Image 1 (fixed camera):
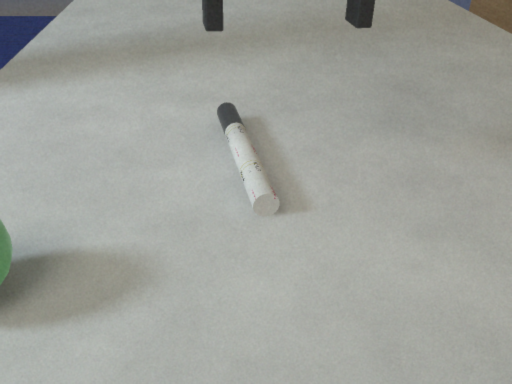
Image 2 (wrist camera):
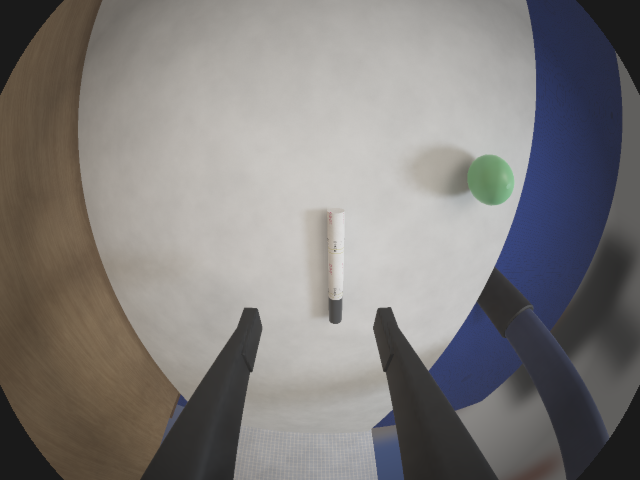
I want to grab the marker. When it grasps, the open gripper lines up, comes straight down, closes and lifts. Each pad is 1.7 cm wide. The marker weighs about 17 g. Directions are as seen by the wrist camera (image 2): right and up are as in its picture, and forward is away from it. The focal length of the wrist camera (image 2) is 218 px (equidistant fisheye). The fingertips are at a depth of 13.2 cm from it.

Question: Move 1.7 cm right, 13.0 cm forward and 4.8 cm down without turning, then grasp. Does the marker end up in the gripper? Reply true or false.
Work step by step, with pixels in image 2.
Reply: Open fingertips: (302, 319) and (361, 318)
Their height above the table: 0.6 cm
Way in: clear.
The fingers overlap it by 1.1 cm from their tips.
Width at the pads: 1.5 cm
Once gripped, the pads press on it head-on.
Weight: about 17 g
Center of mass: (335, 274), 6.8 cm horizontally from the middle of where it's gripped
The pads can hold that.
Answer: true

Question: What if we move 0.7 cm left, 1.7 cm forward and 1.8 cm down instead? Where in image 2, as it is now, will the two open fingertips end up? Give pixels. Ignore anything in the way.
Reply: (259, 332) and (358, 333)

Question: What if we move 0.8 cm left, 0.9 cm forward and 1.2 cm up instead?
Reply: (251, 297) and (360, 298)
